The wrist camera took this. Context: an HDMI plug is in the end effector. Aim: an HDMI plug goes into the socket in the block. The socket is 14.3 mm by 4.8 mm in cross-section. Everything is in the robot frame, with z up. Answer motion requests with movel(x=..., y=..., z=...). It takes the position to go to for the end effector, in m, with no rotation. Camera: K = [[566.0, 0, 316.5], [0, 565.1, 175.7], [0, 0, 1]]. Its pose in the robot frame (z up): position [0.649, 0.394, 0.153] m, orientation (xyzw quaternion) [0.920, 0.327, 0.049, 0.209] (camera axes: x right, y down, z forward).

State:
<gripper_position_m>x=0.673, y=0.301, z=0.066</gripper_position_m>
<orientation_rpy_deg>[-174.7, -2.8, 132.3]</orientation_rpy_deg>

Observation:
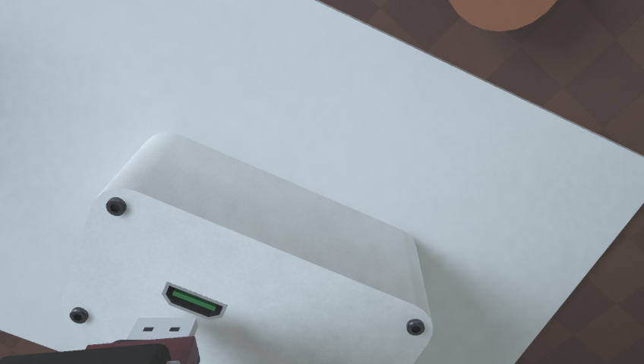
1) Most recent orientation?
[-174.7, -2.8, 132.3]
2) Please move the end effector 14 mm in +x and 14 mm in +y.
movel(x=0.687, y=0.315, z=0.066)
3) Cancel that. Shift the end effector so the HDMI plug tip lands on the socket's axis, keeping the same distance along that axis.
movel(x=0.676, y=0.303, z=0.066)
